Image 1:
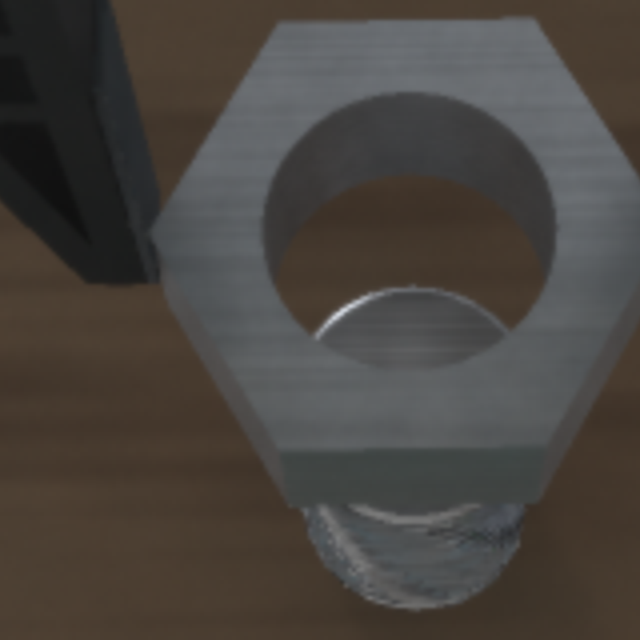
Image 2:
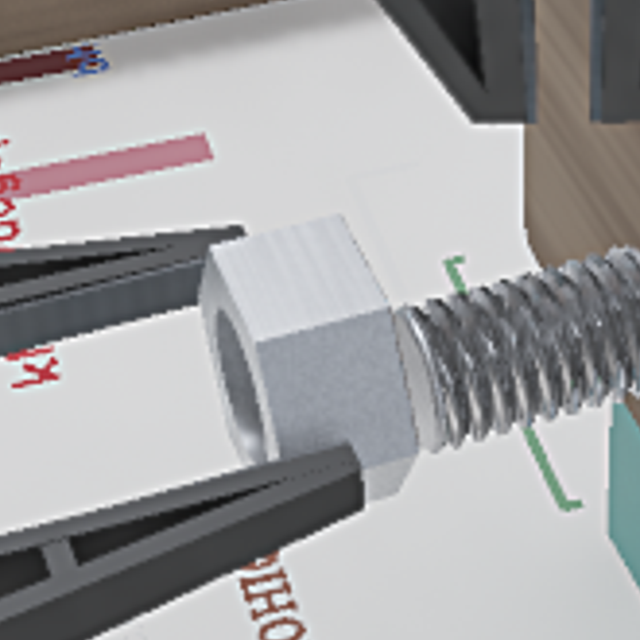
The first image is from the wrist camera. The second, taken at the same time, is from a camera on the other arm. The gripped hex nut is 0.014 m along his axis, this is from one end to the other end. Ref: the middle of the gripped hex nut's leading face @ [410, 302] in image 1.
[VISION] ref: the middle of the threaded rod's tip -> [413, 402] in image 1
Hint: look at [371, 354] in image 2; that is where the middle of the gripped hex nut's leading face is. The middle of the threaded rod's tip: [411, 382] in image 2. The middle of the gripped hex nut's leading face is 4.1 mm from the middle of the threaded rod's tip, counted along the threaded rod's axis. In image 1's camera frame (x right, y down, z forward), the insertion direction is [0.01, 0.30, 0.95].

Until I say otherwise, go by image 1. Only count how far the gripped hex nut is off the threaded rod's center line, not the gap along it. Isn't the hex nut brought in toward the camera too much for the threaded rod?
No
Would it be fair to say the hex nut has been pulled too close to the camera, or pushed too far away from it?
pushed
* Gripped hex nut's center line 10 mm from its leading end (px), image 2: [275, 380]
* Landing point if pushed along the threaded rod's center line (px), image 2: [409, 344]
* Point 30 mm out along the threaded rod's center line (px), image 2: [124, 461]
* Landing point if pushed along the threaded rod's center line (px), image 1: [410, 322]
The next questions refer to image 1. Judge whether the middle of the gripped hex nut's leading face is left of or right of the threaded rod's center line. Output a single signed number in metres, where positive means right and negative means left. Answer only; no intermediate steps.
-0.0001
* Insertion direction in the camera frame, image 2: [0.92, -0.23, 0.30]
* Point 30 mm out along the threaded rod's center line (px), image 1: [411, 245]
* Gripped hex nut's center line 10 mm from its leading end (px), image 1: [409, 249]
